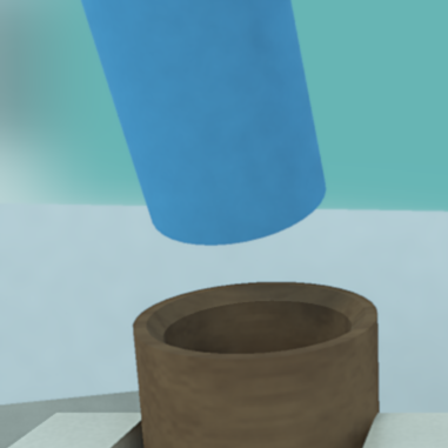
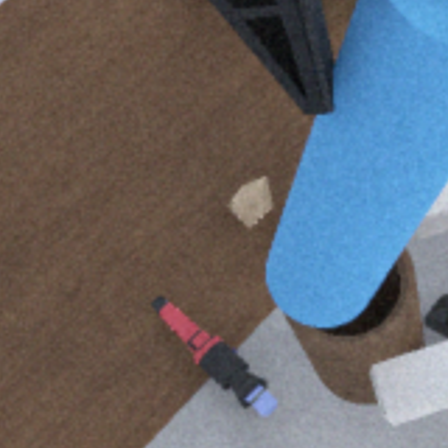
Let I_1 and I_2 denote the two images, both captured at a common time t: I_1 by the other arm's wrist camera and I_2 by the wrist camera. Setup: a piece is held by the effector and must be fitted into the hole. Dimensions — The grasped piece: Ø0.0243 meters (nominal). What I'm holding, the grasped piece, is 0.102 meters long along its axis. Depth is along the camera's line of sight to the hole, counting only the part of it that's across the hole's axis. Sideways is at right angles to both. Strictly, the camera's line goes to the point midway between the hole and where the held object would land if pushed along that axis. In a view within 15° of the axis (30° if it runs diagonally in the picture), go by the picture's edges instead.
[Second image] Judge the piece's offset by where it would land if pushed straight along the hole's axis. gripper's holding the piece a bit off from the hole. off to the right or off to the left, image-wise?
to the left
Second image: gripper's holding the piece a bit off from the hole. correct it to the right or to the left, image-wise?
to the right
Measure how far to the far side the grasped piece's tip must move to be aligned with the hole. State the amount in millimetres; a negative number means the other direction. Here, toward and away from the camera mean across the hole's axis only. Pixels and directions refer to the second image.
2.8
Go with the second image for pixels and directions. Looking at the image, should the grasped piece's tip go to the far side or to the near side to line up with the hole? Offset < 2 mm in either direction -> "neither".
far side
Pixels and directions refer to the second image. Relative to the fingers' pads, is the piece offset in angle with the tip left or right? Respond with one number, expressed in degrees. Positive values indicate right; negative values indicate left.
-19
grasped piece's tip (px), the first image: (239, 199)
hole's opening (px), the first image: (259, 315)
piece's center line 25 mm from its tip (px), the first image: (196, 26)
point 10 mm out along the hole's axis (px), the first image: (255, 247)
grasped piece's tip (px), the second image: (320, 275)
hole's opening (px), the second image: (346, 282)
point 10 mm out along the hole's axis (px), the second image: (340, 266)
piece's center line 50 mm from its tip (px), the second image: (372, 168)
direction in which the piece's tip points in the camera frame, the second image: [-0.28, 0.36, 0.89]
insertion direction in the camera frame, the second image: [0.05, 0.36, 0.93]
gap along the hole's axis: 15.7 mm
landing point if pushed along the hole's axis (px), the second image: (329, 299)
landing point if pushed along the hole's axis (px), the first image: (246, 304)
